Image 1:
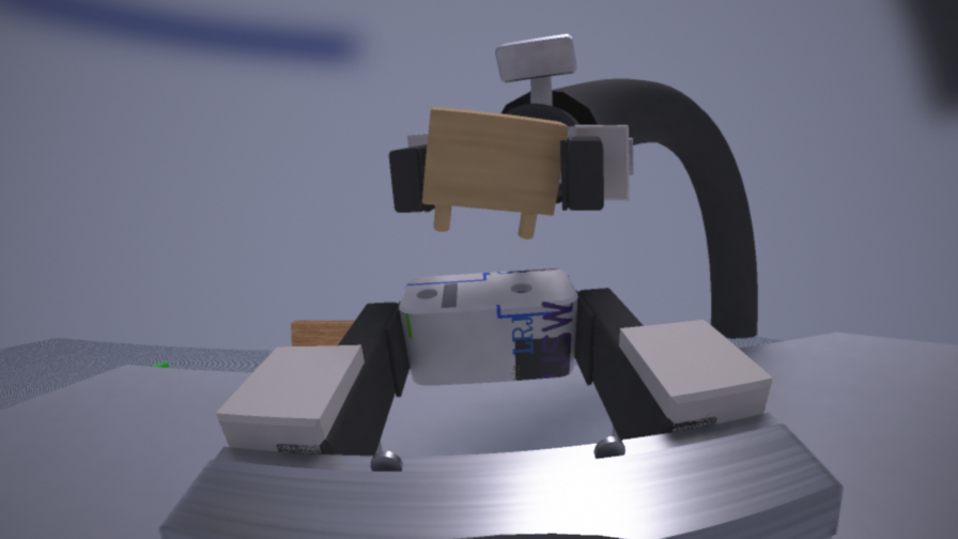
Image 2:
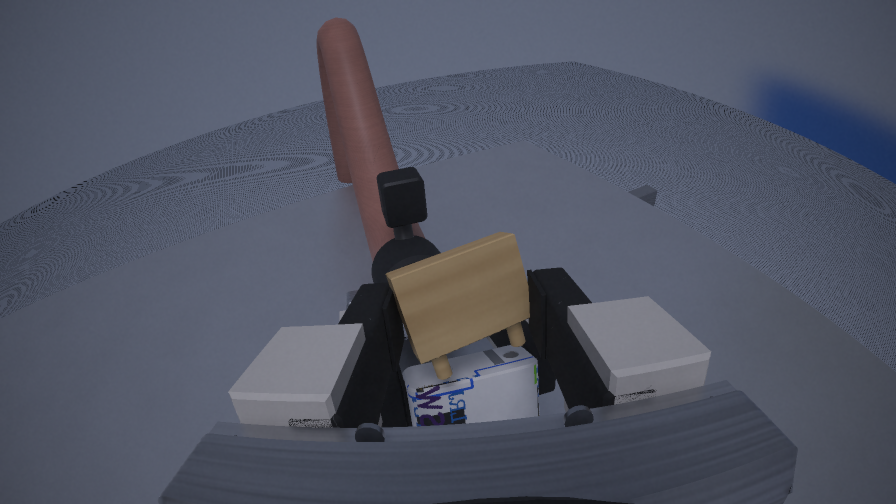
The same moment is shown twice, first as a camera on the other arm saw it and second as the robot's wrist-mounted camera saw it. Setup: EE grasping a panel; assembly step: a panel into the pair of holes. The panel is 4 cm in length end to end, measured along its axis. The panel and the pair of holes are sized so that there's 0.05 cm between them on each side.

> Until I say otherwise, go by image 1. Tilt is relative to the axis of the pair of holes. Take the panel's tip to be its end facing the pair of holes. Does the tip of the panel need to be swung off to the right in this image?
Yes.

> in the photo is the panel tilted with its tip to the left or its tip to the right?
left

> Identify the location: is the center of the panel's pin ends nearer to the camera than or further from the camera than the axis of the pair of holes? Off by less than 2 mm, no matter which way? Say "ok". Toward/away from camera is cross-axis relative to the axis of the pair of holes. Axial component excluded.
Further

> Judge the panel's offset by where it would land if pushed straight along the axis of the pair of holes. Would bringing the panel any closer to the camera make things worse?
No

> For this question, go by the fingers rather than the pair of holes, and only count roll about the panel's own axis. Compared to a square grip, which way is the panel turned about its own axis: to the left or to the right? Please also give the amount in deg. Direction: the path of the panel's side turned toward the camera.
18 deg right

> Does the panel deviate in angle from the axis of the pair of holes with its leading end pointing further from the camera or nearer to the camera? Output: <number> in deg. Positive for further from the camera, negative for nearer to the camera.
1

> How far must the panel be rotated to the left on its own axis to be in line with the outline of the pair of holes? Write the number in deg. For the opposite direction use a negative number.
3
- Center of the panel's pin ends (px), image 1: (483, 233)
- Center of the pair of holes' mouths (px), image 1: (474, 290)
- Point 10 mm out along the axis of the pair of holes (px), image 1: (471, 260)
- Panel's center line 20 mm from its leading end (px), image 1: (491, 175)
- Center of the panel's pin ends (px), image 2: (482, 360)
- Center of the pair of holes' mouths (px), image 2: (478, 362)
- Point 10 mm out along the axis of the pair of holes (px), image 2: (475, 339)
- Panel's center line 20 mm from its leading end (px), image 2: (467, 309)
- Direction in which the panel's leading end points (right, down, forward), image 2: [0.29, 0.94, 0.19]
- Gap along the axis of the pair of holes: 1.06 cm
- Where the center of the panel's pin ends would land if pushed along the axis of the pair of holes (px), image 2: (485, 386)
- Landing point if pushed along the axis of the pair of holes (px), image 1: (485, 262)
